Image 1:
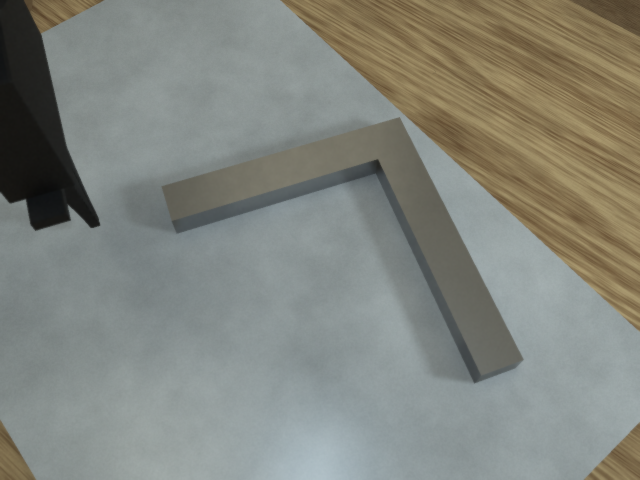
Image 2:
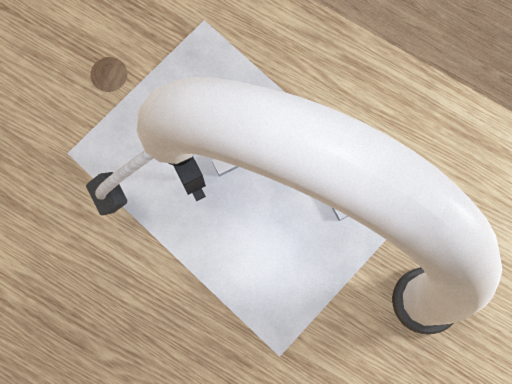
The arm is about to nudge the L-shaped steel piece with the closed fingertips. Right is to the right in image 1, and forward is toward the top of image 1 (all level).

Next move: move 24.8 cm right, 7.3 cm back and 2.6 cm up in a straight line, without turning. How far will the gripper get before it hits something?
All the way
